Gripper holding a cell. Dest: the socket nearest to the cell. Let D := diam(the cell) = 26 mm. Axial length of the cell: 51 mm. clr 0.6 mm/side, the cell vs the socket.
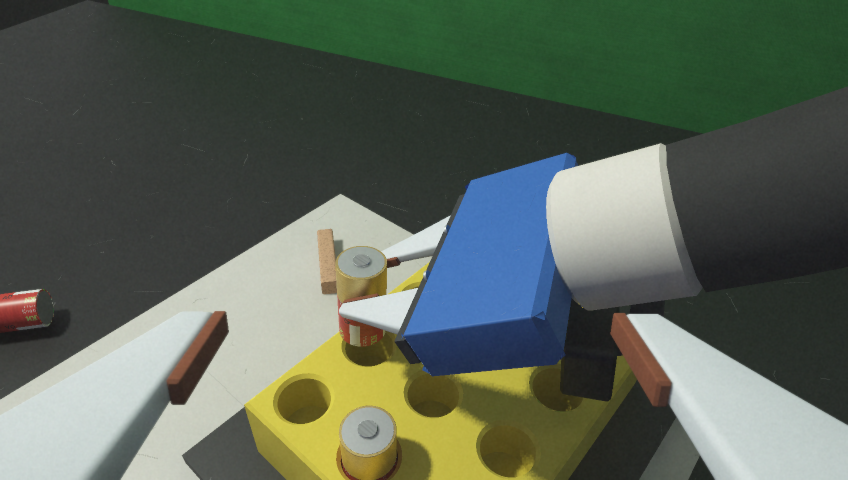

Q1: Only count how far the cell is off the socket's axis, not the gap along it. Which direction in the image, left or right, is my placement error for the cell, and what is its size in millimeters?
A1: Left, 3 mm
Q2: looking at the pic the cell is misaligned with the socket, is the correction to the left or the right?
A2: to the right
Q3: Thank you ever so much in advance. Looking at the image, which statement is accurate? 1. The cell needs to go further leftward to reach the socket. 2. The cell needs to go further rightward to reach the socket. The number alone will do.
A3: 2
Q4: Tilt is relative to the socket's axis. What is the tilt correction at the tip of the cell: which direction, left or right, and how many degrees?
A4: Right, 2°
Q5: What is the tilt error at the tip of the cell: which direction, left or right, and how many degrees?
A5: Left, 2°
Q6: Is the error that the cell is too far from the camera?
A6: Yes
